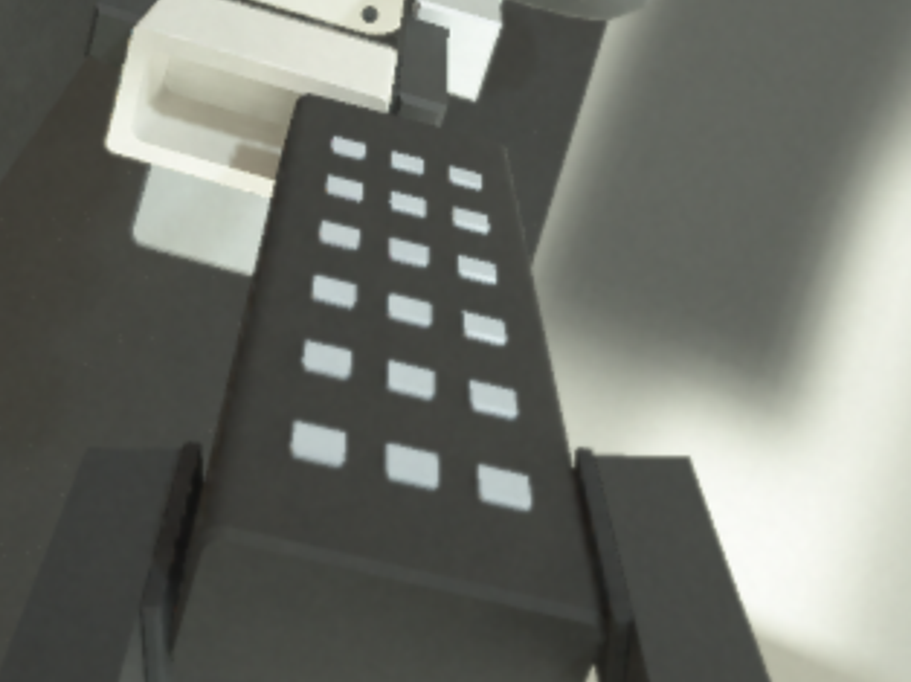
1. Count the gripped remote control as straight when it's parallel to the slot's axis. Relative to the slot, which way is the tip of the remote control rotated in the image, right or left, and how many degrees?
Left, 3 degrees

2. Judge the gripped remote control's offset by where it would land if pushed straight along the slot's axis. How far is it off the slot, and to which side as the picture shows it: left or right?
25 mm to the right

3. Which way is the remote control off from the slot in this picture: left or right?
right

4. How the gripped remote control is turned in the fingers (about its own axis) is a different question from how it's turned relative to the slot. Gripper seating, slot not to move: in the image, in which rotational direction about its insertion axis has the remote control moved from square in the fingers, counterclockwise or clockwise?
Clockwise
